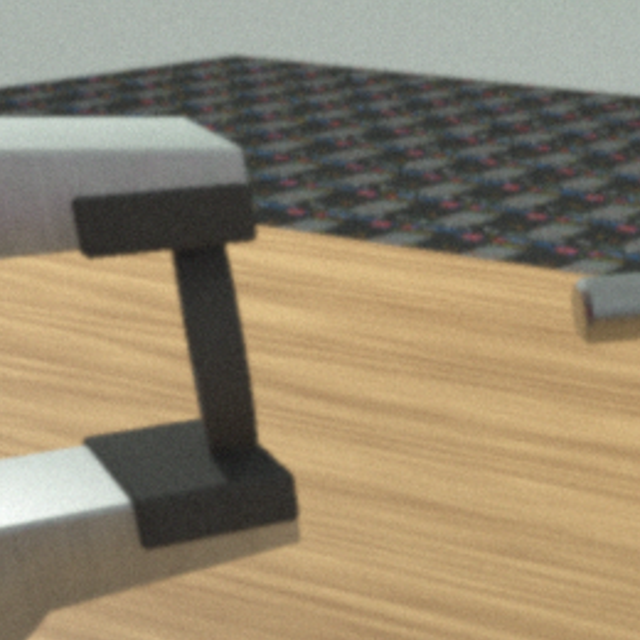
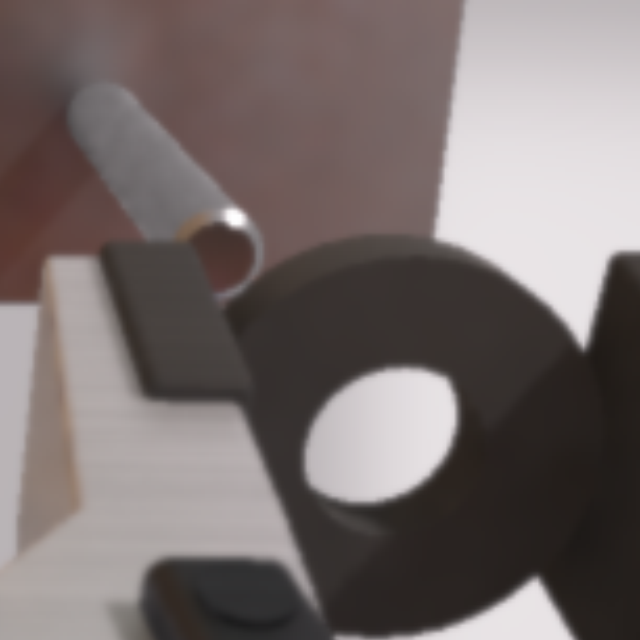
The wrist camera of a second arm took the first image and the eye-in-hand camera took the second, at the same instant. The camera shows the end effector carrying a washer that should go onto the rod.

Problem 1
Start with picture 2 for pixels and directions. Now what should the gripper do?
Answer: It's lined up and straight, so push it straight on.

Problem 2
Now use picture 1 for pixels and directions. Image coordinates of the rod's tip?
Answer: (578, 312)

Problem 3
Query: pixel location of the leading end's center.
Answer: (238, 335)

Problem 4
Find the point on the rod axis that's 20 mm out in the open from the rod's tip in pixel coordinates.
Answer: (415, 326)

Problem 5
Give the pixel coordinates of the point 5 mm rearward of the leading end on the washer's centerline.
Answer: (191, 339)

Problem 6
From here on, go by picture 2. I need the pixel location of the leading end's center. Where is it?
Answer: (369, 422)

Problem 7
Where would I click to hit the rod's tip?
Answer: (218, 257)

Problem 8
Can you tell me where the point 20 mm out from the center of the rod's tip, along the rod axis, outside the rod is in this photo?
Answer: (279, 331)

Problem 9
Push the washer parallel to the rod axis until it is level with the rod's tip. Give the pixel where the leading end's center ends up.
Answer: (226, 254)

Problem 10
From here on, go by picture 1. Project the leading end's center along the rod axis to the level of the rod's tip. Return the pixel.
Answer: (577, 306)
